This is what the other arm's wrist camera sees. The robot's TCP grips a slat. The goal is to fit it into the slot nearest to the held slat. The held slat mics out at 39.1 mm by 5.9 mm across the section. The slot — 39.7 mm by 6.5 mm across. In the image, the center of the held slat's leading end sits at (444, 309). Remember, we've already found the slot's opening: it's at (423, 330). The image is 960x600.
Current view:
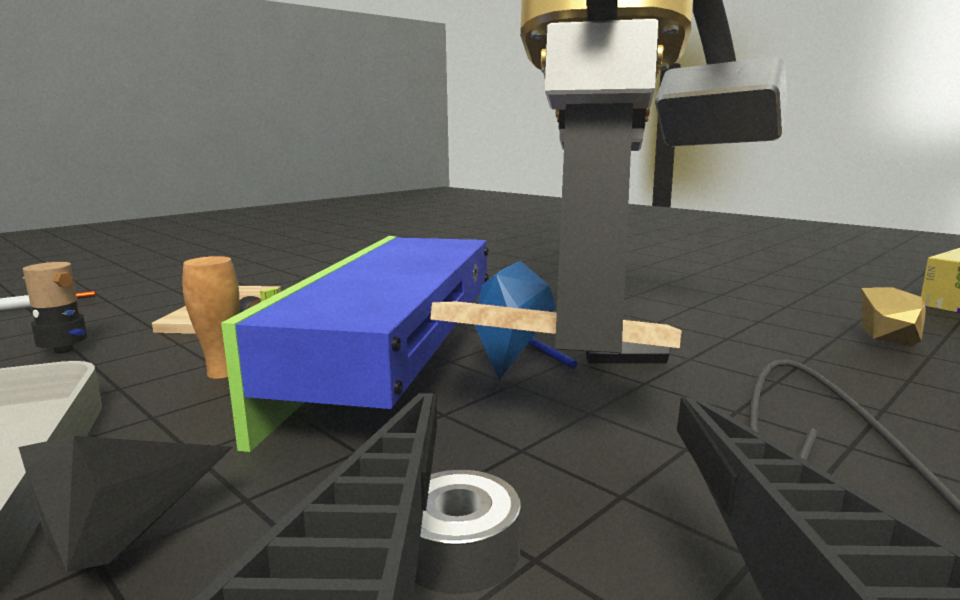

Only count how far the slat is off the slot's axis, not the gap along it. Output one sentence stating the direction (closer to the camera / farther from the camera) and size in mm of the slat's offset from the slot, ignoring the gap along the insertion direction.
The slat is 2.4 mm closer to the camera.

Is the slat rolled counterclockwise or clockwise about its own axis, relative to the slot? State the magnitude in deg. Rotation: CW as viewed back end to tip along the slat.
15° clockwise

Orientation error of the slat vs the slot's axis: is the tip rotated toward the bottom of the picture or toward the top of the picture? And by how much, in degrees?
4° up

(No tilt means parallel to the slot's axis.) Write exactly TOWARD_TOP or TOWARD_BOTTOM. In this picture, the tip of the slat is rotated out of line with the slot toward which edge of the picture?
TOWARD_TOP

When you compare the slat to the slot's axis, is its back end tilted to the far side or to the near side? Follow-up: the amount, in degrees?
1° to the far side
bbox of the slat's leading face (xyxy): [430, 301, 455, 319]
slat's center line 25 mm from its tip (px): (508, 316)
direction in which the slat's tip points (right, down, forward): [-0.98, -0.11, 0.18]

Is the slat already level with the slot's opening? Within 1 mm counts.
no
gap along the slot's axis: 8.3 mm
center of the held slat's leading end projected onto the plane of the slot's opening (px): (423, 308)
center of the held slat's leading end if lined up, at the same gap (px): (444, 331)
